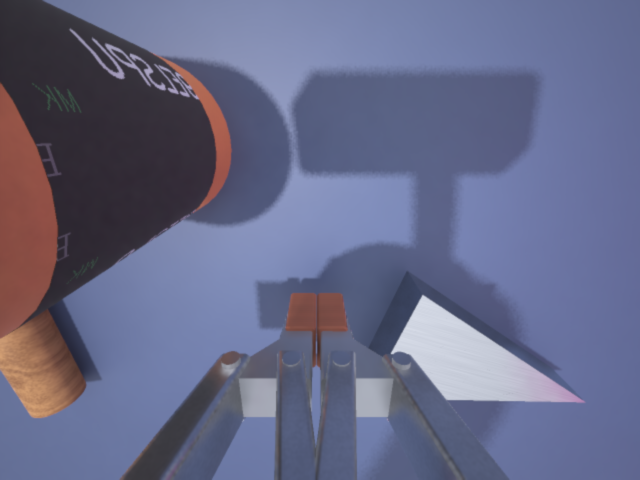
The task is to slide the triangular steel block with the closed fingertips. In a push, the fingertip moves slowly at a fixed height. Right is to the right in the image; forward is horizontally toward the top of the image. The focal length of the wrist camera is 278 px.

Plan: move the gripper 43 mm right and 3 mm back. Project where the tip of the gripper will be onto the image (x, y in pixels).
(429, 318)

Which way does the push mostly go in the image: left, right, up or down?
right

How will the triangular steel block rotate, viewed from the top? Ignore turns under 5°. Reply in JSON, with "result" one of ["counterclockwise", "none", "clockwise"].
{"result": "clockwise"}

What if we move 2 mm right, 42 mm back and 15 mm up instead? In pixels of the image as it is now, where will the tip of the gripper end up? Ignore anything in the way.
(323, 428)
